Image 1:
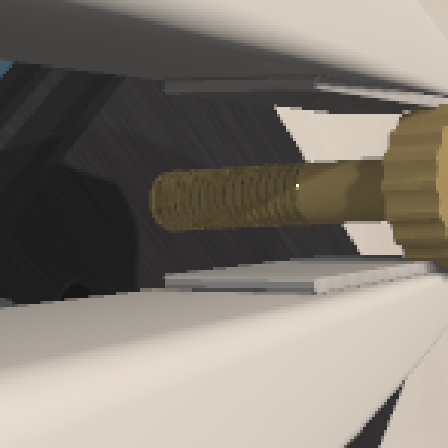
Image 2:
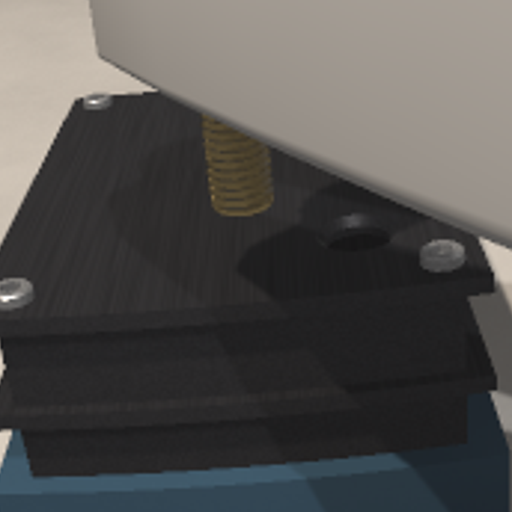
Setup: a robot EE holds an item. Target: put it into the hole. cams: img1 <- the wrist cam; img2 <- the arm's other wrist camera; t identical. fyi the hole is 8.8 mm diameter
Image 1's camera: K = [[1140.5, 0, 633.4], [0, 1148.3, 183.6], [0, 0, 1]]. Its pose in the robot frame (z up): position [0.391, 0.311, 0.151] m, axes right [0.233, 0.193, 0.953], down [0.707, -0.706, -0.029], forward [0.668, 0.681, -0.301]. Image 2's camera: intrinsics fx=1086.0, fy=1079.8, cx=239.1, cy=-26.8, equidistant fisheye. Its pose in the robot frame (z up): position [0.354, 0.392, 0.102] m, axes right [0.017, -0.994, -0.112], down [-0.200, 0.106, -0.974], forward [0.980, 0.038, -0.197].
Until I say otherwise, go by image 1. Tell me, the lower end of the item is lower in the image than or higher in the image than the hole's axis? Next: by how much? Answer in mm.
15 mm higher

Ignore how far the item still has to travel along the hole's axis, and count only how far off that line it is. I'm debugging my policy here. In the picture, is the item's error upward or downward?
Upward

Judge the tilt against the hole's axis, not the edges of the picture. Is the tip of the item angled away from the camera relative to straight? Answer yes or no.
yes

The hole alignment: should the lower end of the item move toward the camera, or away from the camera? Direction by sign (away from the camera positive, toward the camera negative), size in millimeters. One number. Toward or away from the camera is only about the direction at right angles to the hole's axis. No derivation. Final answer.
-5

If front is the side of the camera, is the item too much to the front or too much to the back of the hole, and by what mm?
Too much to the back, 5 mm.

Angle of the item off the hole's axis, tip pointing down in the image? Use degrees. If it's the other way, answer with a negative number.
1

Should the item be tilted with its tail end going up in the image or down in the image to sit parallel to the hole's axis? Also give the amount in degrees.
1° down
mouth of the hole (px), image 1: (87, 317)
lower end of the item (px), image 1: (170, 201)
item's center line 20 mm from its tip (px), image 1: (299, 194)
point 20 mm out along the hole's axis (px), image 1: (218, 318)
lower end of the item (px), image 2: (243, 203)
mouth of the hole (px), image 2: (357, 232)
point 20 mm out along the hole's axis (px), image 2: (345, 91)
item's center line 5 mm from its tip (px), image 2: (239, 167)
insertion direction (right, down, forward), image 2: [0.11, 0.97, 0.20]
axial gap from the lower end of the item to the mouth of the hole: 9 mm
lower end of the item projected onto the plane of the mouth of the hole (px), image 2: (250, 264)
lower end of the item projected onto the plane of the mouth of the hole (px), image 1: (116, 202)

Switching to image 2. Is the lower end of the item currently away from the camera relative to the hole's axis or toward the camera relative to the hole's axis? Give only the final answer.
toward

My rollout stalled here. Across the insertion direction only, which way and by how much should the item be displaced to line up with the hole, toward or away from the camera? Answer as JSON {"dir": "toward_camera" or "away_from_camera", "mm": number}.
{"dir": "away_from_camera", "mm": 6}
